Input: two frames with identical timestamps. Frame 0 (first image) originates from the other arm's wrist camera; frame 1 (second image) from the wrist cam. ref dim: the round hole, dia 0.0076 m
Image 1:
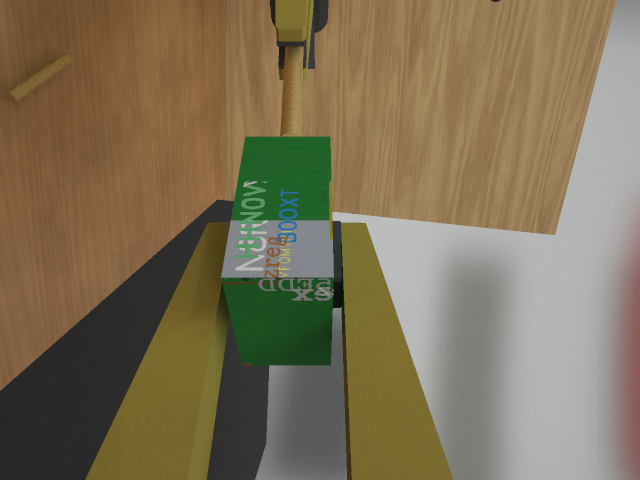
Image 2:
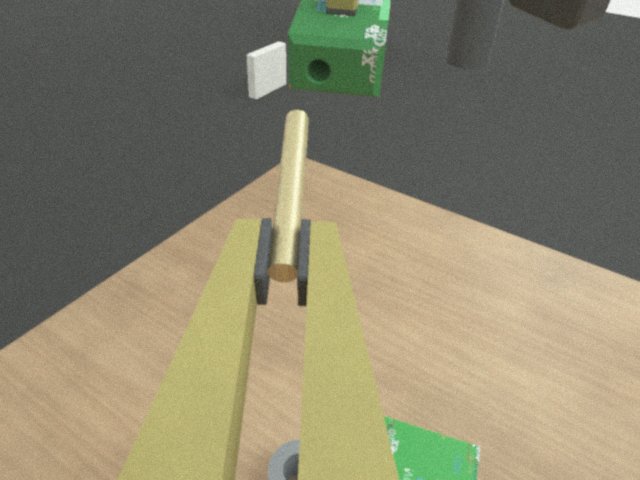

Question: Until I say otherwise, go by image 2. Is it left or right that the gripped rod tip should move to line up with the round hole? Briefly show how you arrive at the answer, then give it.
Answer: Tip at (297, 119), round hole at (318, 71)
Gap along the axis ≈ 27.3 mm
Pushed straight in, it lands at (311, 72)
Its miss has a component of 6.8 px left
Scale that way ≈ 3.13 px/mm
Offset = 6.8 / 3.13 = 2.2 mm
=> Right
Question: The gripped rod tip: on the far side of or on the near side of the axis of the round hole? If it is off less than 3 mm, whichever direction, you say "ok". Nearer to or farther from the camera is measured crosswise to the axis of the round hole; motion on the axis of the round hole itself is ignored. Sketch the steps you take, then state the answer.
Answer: Image 2: tip at (297, 119), round hole at (318, 71)
Image 1: tip at (290, 140), round hole at (287, 196)
Let g be the gap along the axis, d the offset away from image 2's camera, and s the offset to the right in image 2
s ≈ -2.2 mm
In image 2 it looks 14.2 mm out along the axis: 0.49 g + 0.87 d + 0.01 s = 14.2
In image 1 it looks 16.8 mm out along the axis: 0.68 g - 0.24 d + 0.7 s = 16.8
Solving: g = 27.3 mm, d = 1.0 mm
=> ok
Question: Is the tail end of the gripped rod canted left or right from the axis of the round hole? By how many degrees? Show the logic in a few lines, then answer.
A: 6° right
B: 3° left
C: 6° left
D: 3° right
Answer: Tip at (297, 119)
50 mm back along its center line: (284, 252)
If it were straight, that would be at (259, 249)
The difference has a component of 25.6 px right
At about 4.63 px/mm, that's 25.6 / 4.63 = 5.5 mm
Its tail end leans asin(5.5 / 50) = 6° that way, so its tip points left
=> A
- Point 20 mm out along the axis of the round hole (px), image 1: (290, 149)
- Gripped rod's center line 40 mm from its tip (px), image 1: (293, 61)
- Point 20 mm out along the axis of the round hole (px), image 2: (309, 105)
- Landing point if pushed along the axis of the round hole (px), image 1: (286, 203)
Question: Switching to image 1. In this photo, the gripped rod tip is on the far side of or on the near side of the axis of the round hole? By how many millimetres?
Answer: Far side, 2.4 mm
